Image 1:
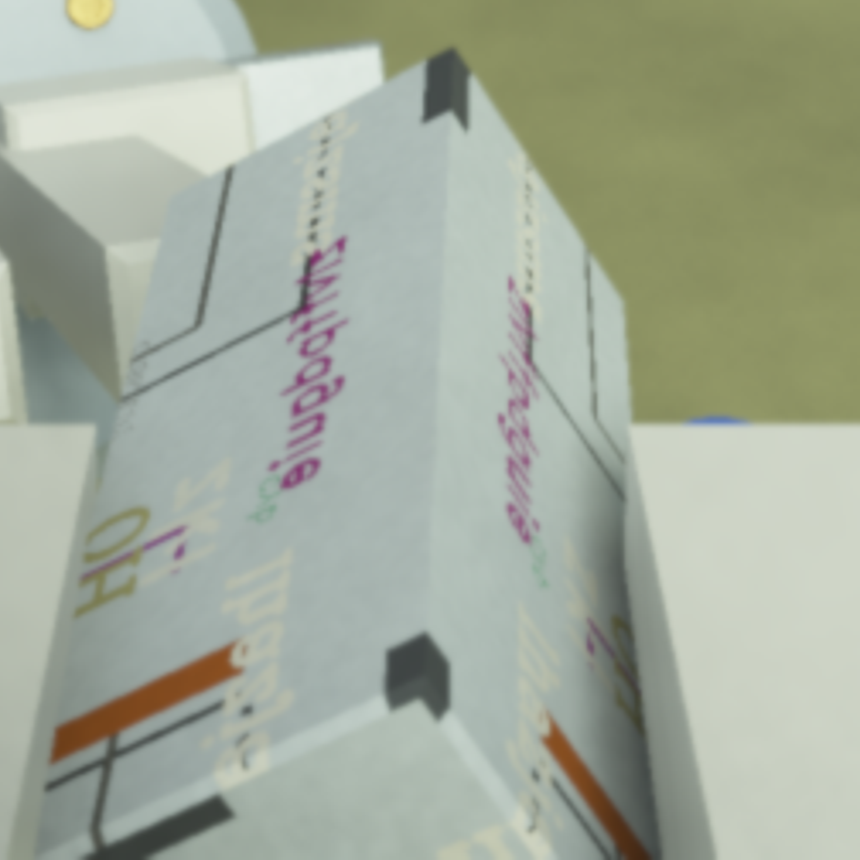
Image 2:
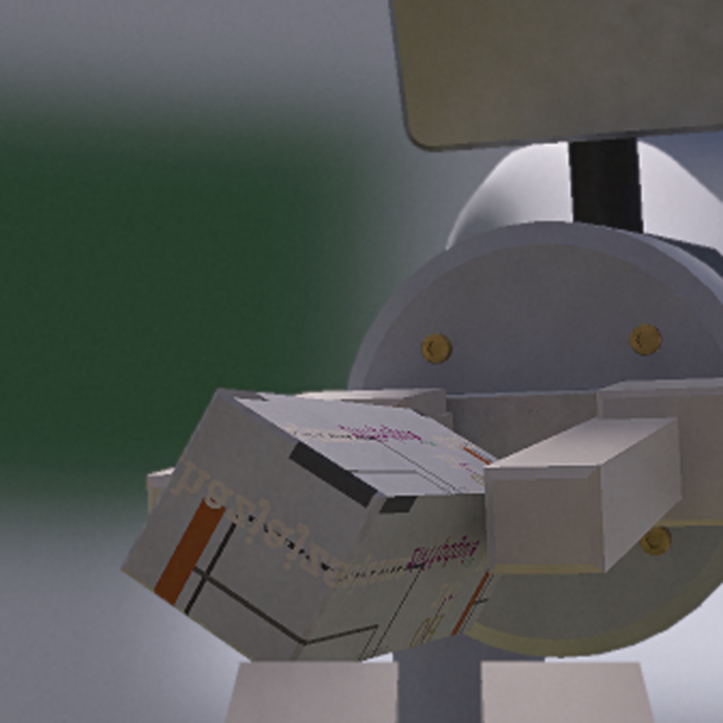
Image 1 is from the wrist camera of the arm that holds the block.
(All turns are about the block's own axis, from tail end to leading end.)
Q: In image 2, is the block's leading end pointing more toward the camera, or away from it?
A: toward
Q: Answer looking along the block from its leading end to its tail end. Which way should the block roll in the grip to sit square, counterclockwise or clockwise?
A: counterclockwise
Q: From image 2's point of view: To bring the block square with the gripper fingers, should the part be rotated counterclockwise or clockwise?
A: counterclockwise
